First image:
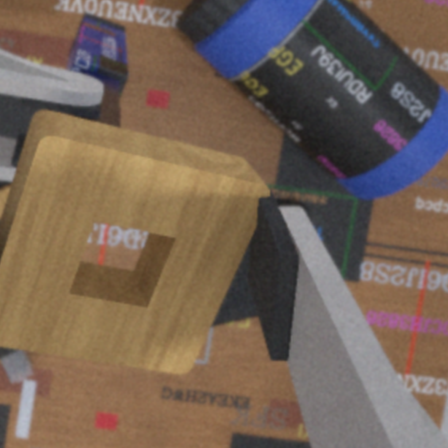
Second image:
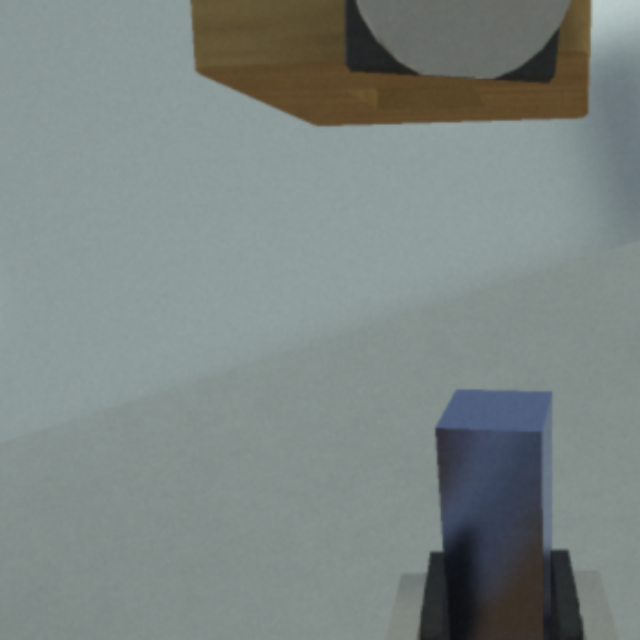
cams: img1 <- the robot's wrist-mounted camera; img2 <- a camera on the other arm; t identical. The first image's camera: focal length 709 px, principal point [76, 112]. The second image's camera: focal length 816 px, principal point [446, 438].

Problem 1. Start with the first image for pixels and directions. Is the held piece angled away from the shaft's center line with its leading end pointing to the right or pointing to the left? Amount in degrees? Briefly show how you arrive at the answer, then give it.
Leading end at [110, 231]
10 mm back along its center line: [123, 270]
If it were straight, that would be at [109, 265]
The difference has a component of 14.0 px to the right
At about 7.37 px/mm, that's 14.0 / 7.37 = 1.9 mm
Its rear end leans asin(1.9 / 10) = 11° that way, so its leading end points to the left
Answer: left, 11°
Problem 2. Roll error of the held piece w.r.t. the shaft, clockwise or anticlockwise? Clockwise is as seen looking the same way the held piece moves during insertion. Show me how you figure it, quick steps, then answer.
Across its leading end, its midline runs from [2, 209] to [209, 251]
Matched to the shaft, that would run from [4, 204] to [207, 255]
So it's rolled about 3° anticlockwise
Answer: anticlockwise
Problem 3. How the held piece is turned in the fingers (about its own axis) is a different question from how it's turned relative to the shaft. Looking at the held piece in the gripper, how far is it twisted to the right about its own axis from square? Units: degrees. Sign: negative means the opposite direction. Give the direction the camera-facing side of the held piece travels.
20
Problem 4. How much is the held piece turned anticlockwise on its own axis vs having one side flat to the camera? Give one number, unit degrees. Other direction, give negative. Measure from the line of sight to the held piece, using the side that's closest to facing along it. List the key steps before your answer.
Across its leading end, its midline runs from [2, 209] to [209, 251]
Square to the camera, that would run from [5, 267] to [214, 194]
So it's rolled about 35° clockwise
Answer: -35
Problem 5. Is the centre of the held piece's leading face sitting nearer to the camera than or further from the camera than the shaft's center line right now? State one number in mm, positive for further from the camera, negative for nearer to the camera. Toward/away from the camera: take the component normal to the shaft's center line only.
-5.9
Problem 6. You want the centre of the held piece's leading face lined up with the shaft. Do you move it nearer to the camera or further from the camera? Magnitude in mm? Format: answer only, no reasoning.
further, 5.9 mm
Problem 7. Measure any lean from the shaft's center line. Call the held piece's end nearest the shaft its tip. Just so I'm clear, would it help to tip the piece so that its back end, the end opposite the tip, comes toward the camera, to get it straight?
Yes
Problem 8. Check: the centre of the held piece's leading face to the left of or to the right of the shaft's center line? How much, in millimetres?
right, 4.7 mm
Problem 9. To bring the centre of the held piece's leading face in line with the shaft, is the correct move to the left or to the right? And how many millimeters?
left, 4.7 mm
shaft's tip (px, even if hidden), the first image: [84, 180]
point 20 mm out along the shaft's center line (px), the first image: [80, 227]
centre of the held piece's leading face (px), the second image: [420, 98]
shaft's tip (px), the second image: [496, 409]
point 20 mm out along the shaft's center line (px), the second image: [490, 226]
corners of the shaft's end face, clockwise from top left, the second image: [456, 389], [552, 391], [542, 431], [435, 427]
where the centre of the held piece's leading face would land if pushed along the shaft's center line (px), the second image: [439, 398]
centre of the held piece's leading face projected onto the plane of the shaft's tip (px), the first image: [110, 153]
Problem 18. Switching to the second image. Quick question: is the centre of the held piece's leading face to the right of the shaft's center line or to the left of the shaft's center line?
left
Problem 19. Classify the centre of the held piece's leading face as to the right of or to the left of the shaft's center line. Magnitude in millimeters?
left, 6.4 mm
